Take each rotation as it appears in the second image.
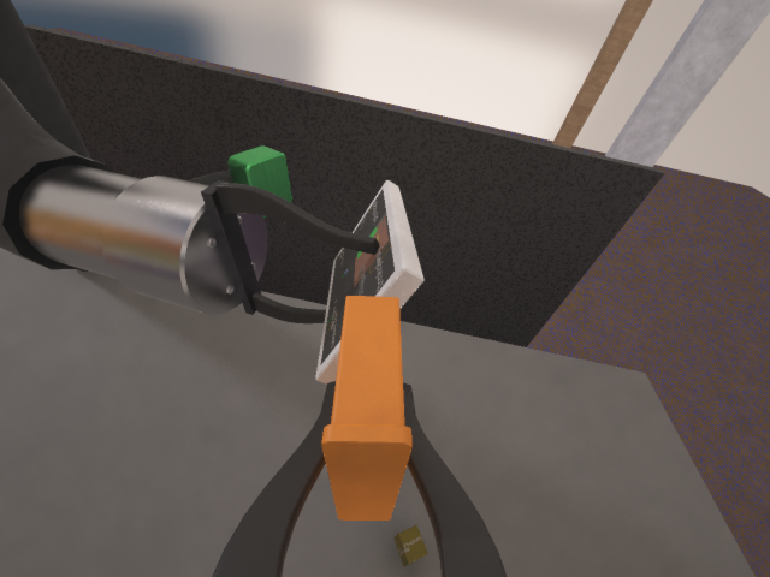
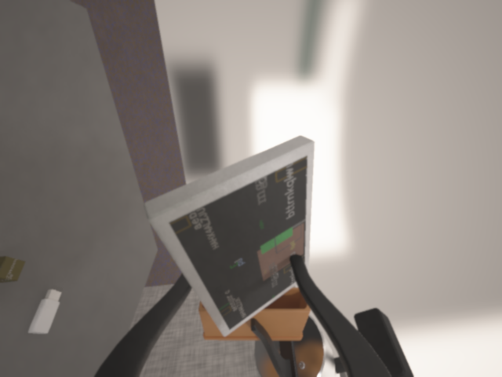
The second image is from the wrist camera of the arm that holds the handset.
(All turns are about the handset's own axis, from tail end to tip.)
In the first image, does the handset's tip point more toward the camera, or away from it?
toward

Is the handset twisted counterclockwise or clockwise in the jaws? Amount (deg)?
counterclockwise, 31 degrees
